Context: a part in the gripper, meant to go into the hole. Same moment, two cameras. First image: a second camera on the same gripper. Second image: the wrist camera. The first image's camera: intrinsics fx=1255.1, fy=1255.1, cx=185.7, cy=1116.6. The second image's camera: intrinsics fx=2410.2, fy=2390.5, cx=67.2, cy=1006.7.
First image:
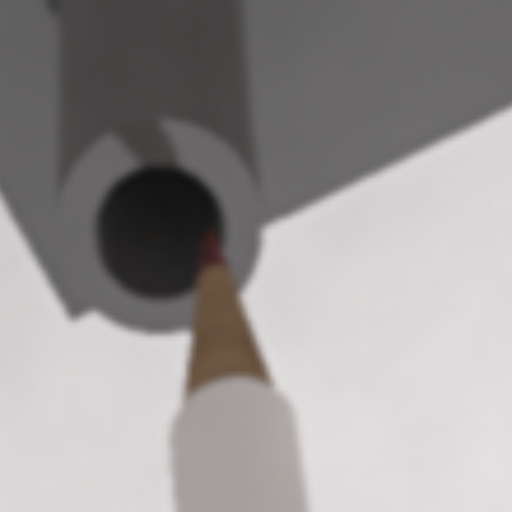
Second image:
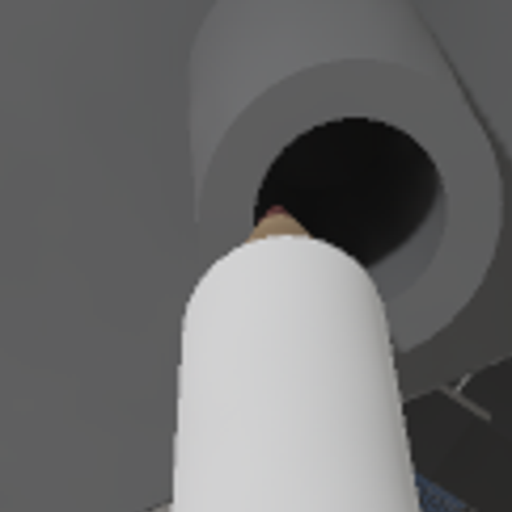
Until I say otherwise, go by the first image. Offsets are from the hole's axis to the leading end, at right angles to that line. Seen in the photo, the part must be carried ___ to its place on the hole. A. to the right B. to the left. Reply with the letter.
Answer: B
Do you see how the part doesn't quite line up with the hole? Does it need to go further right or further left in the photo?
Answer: It needs to go further left.
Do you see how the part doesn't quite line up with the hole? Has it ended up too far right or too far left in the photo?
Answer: It's ended up too far right.
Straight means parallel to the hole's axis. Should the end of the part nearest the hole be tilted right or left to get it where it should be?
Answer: right
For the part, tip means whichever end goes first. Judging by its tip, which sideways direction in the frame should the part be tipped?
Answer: Right
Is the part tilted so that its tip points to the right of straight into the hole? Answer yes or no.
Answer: no
